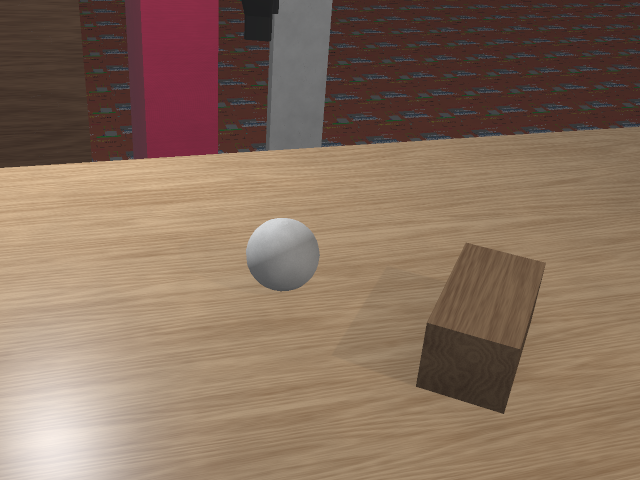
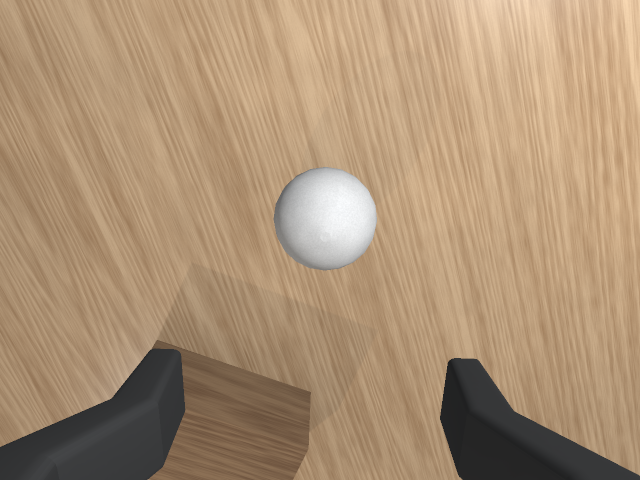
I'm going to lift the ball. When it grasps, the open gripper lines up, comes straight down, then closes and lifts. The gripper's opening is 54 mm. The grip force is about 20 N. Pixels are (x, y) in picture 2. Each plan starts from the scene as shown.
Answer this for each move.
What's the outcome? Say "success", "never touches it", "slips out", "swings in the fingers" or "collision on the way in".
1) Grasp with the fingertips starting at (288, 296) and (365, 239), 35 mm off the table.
collision on the way in
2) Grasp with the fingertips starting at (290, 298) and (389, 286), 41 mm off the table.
never touches it
